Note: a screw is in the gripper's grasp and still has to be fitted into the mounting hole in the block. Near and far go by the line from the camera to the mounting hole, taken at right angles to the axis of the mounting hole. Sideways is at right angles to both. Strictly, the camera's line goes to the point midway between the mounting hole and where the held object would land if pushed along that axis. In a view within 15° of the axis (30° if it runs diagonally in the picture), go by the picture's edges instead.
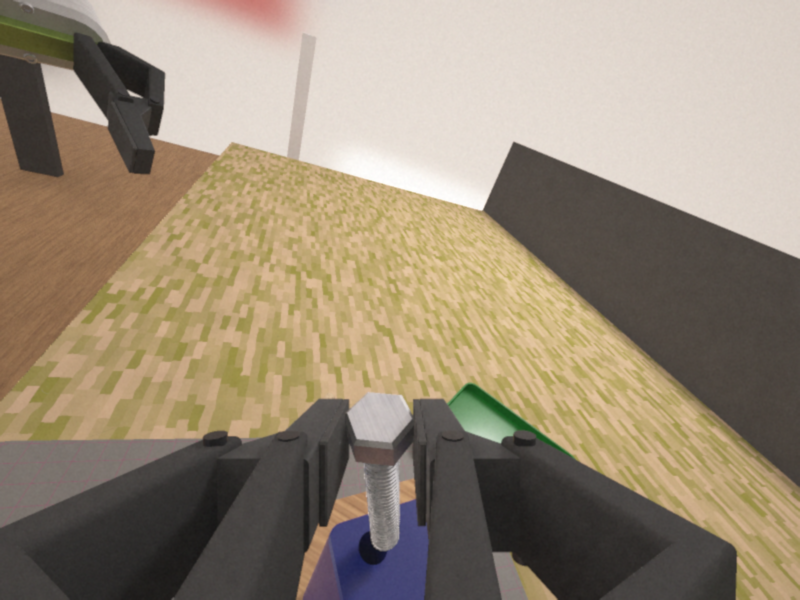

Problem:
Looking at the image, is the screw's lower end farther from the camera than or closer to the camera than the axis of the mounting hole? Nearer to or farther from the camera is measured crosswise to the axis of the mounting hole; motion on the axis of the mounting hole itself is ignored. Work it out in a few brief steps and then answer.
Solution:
Lower end at (385, 535), mounting hole at (373, 547)
Gap along the axis ≈ 7.3 mm
Pushed straight in, it lands at (380, 542)
Its miss has a component of 8.2 px farther from the camera
Scale that way ≈ 2.52 px/mm
Offset = 8.2 / 2.52 = 3.3 mm
Answer: Farther
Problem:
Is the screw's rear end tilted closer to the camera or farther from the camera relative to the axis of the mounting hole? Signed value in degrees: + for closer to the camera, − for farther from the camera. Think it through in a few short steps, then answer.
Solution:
Lower end at (385, 535)
50 mm back along its center line: (381, 466)
If it were straight, that would be at (426, 468)
The difference has a component of 22.2 px closer to the camera
At about 2.6 px/mm, that's 22.2 / 2.6 = 8.5 mm
Its rear end leans asin(8.5 / 50) = 10° that way, so its lower end points farther from the camera
Answer: 10
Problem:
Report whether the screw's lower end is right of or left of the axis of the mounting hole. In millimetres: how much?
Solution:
Right, 1.6 mm
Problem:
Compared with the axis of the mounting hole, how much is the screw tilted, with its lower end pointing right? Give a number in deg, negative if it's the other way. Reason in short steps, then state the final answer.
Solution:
Lower end at (385, 535)
50 mm back along its center line: (381, 466)
If it were straight, that would be at (426, 468)
The difference has a component of 38.2 px left
At about 3.1 px/mm, that's 38.2 / 3.1 = 12.3 mm
Its rear end leans asin(12.3 / 50) = 14° that way, so its lower end points right
Answer: 14
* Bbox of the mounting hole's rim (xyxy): [358, 530, 387, 565]
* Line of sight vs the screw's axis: 22°
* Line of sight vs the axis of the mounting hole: 25°
